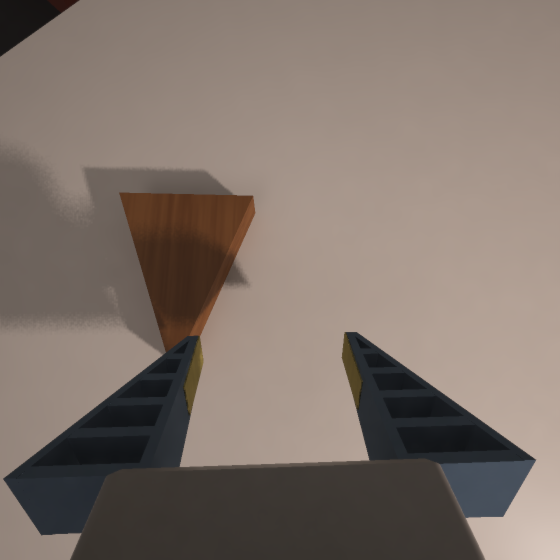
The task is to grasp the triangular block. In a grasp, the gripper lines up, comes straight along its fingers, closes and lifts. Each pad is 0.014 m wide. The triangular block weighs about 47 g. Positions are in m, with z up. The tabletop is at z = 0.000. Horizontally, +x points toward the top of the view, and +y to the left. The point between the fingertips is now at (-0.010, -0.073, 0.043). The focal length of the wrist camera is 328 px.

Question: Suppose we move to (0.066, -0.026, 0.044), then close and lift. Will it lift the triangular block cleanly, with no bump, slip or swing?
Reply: No.
